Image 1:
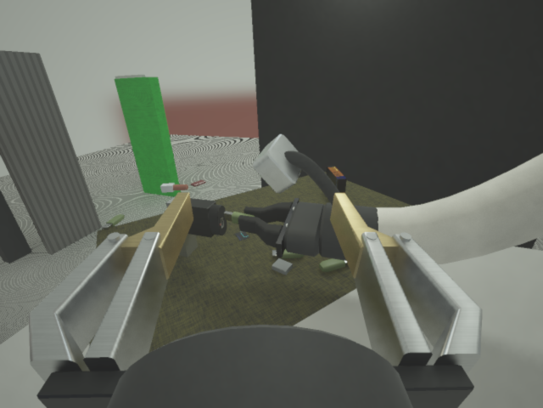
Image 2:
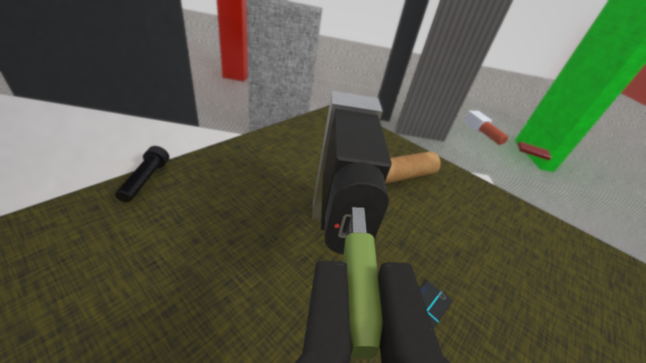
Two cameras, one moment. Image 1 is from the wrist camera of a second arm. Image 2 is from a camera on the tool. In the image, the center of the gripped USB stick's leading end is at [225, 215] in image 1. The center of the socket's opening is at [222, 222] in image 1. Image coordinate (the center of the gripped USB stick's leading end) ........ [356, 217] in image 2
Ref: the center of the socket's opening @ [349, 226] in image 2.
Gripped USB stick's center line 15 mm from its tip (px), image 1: [235, 217]
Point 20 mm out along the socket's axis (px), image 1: [235, 224]
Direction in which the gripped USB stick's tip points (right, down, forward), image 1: [-0.95, -0.17, 0.27]
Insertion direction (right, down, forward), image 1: [-0.95, -0.09, 0.30]
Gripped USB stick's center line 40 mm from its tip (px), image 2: [363, 332]
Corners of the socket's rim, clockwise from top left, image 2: [346, 216], [357, 217], [351, 236], [340, 235]
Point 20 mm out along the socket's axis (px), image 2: [351, 268]
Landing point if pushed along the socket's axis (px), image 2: [355, 206]
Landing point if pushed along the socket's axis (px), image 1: [221, 215]

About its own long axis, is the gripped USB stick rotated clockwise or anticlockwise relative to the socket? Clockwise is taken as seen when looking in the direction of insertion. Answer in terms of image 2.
Anticlockwise

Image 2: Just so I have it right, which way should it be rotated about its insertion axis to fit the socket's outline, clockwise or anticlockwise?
Clockwise

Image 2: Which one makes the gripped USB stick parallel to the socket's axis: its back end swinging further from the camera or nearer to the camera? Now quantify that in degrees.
Nearer, 5°

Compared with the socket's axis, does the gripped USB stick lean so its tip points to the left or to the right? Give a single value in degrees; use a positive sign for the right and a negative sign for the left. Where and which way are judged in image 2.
+1

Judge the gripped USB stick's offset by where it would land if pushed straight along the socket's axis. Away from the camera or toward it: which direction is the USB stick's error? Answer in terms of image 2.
Toward the camera.

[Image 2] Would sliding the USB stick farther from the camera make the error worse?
No

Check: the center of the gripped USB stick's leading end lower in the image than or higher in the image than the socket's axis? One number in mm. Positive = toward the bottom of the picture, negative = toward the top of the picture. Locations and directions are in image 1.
-10.1
